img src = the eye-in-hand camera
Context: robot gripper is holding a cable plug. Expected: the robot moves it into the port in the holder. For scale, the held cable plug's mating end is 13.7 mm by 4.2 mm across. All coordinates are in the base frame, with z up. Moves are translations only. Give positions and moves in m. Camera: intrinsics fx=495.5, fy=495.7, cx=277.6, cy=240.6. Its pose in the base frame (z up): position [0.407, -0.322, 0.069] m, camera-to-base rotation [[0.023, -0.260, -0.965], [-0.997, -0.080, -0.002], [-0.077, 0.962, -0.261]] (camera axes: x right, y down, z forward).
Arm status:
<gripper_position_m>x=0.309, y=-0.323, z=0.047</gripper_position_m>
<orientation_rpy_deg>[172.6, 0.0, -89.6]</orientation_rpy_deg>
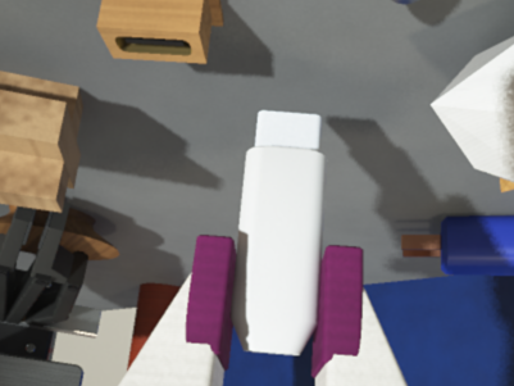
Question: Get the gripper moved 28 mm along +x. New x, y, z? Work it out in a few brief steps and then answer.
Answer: Now at x=0.309, y=-0.323, z=0.047
Move by x=0.028, y=0.000, z=0.000
x: 0.309 + 0.028 = 0.337
y: -0.323 + 0.000 = -0.323
z: 0.047 + 0.000 = 0.047
=> x=0.337, y=-0.323, z=0.047
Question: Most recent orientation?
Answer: [172.6, 0.0, -89.6]
